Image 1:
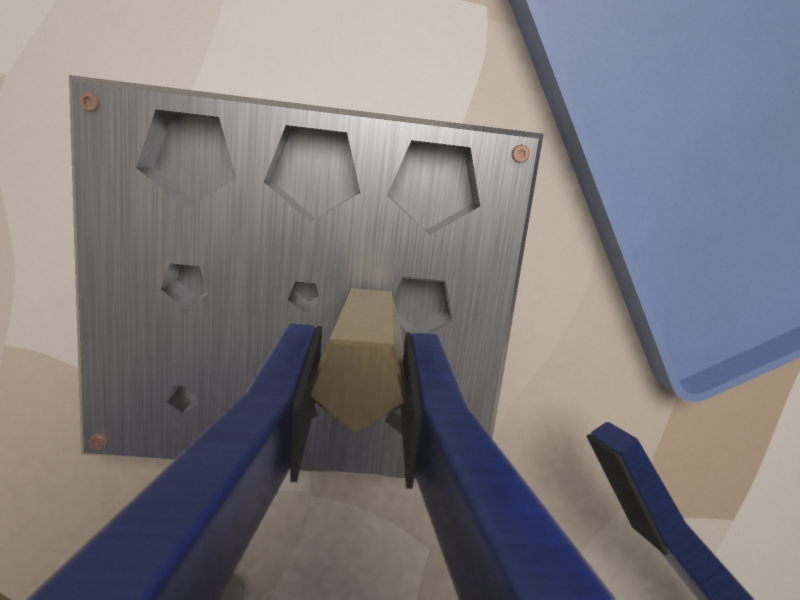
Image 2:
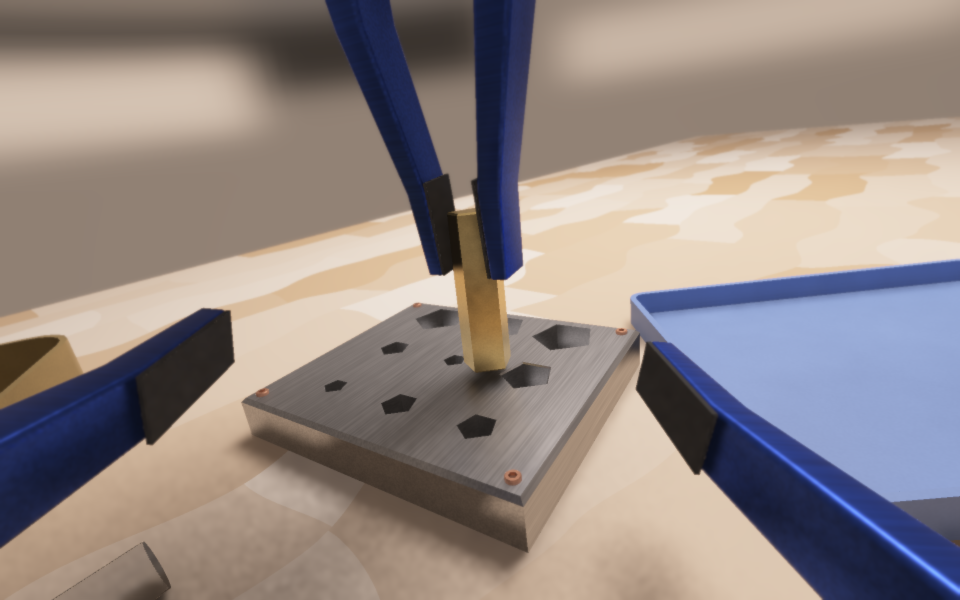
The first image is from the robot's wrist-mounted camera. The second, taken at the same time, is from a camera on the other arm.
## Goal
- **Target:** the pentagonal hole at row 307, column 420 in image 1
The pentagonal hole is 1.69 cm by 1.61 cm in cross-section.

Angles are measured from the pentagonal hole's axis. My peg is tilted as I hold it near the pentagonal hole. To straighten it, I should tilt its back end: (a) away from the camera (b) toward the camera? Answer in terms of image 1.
a
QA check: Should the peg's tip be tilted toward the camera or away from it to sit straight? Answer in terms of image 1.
The tip should be tilted 4° toward the camera.
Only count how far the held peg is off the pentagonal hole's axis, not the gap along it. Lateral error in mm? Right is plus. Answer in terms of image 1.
-13 mm
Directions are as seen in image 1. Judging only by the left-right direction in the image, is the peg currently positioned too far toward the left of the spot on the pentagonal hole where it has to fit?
Yes
